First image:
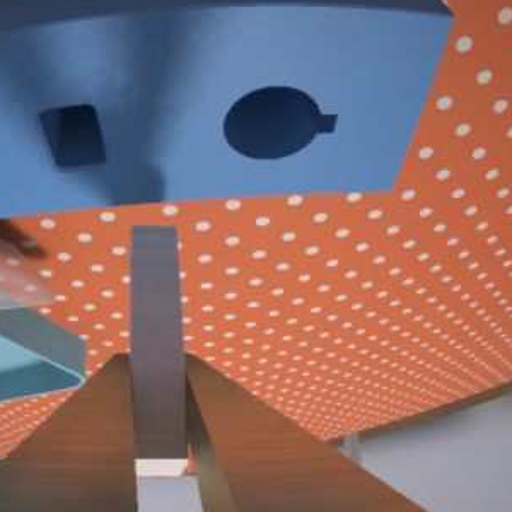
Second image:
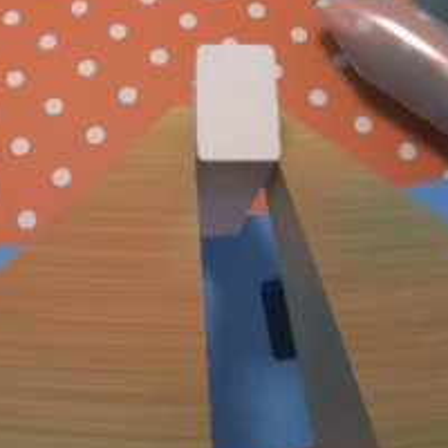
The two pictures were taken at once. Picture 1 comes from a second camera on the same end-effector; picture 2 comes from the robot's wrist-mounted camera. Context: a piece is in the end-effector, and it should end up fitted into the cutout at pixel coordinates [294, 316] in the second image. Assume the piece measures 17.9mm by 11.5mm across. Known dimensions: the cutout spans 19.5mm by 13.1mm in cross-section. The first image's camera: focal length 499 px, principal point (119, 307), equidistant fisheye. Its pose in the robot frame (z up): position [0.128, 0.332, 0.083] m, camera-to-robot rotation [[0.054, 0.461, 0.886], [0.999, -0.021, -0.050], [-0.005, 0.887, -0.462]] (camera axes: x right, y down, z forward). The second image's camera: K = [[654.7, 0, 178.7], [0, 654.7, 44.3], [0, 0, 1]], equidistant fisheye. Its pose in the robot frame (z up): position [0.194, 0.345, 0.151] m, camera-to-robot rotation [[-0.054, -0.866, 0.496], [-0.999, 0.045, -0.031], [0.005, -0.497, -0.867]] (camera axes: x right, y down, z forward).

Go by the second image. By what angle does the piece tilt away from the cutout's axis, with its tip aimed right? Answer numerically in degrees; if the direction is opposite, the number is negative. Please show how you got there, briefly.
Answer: Tip at (212, 196)
50 mm back along its center line: (233, 118)
If it were straight, that would be at (229, 104)
The difference has a component of 2.7 px right
At about 6.5 px/mm, that's 2.7 / 6.5 = 0.4 mm
Its rear end leans asin(0.4 / 50) = 0° that way
Answer: 0

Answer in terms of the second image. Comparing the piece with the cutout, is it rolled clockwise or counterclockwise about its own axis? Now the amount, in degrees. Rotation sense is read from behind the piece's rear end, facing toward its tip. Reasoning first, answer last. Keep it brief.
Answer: Across its tip, its midline runs from (187, 196) to (238, 196)
Matched to the cutout, that would run from (187, 200) to (238, 193)
So it's rolled about 8° clockwise
Answer: Clockwise, 8 degrees

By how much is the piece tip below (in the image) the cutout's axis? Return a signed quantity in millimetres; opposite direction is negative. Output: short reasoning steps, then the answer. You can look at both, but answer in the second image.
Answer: Tip at (212, 196), cutout at (294, 316)
Gap along the axis ≈ 12.4 mm
Pushed straight in, it lands at (210, 211)
Its miss has a component of 107.5 px up in the image
Scale that way ≈ 4.09 px/mm
Offset = 107.5 / 4.09 = 26.3 mm
Answer: -26.3

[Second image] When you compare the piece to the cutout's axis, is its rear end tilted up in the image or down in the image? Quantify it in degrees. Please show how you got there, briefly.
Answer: Tip at (212, 196)
50 mm back along its center line: (233, 118)
If it were straight, that would be at (229, 104)
The difference has a component of 13.8 px down in the image
At about 5.96 px/mm, that's 13.8 / 5.96 = 2.3 mm
Its rear end leans asin(2.3 / 50) = 3° that way, so its tip points up in the image
Answer: Down, 3 degrees

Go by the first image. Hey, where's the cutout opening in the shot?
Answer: (73, 140)

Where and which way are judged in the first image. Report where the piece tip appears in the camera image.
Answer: (152, 247)

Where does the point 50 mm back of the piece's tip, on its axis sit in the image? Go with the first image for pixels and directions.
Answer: (156, 436)

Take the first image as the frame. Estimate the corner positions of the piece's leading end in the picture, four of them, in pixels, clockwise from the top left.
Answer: (131, 225), (177, 226), (171, 267), (129, 266)

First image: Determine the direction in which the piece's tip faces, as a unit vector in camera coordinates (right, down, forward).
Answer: [0.01, -0.86, 0.50]

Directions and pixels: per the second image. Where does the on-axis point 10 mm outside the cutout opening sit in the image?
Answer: (302, 311)

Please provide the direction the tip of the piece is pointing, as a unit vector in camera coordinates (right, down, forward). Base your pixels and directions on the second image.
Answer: [-0.01, 0.46, 0.89]

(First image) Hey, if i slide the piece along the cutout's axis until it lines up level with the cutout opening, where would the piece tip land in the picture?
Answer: (150, 210)
